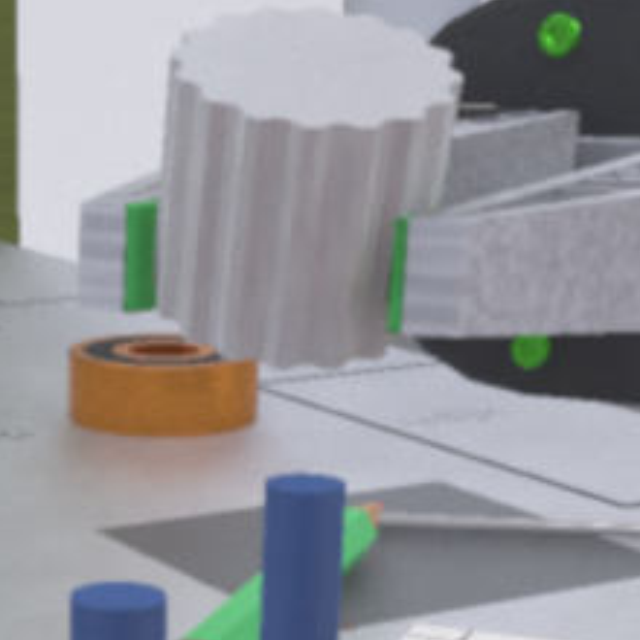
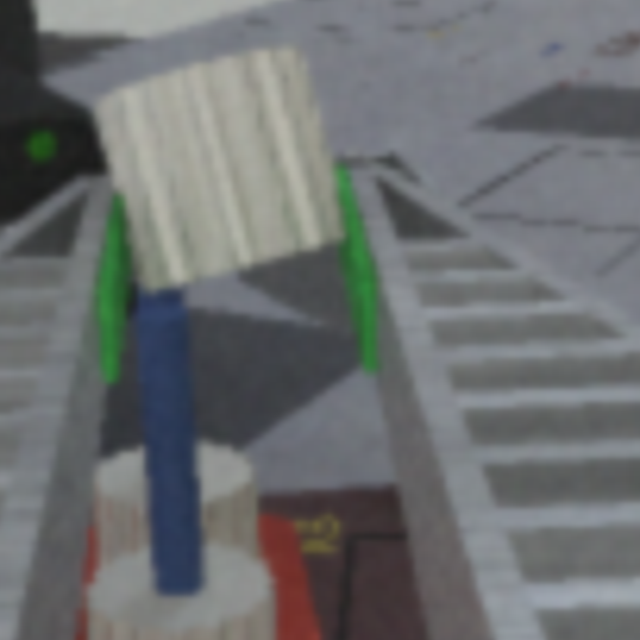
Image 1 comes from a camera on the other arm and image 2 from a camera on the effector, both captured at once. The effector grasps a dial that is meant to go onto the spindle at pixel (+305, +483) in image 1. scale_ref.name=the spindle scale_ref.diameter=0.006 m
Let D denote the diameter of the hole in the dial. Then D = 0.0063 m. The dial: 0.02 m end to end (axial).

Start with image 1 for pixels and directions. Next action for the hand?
Swing the dial's rear end 5 degrees left and 20 degrees farther from the camera, pivoting on its leading end. Move the dial 2 mm right and 20 mm closer to the camera. Then push it straight on.
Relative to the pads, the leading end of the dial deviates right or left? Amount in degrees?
left, 13 degrees
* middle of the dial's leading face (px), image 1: (285, 300)
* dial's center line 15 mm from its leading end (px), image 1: (308, 123)
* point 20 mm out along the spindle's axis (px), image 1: (317, 203)
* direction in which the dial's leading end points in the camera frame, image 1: [-0.04, 0.74, 0.68]
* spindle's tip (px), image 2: (162, 313)
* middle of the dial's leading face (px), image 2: (248, 265)
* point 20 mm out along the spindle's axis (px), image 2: (150, 136)
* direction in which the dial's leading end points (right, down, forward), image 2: [0.26, 0.96, -0.07]
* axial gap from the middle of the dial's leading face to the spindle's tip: 10 mm
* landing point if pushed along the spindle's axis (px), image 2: (253, 361)
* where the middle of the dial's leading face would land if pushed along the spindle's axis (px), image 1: (281, 424)
